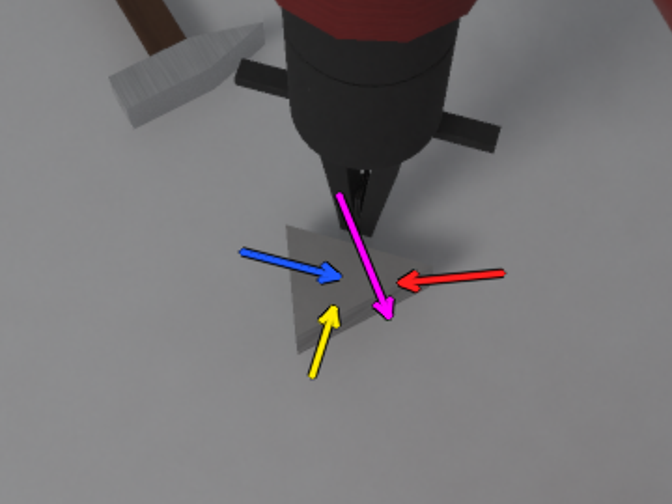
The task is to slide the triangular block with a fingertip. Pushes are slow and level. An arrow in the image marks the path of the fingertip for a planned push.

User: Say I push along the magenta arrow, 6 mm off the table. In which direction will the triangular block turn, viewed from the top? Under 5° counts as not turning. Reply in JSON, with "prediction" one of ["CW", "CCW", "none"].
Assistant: {"prediction": "CW"}
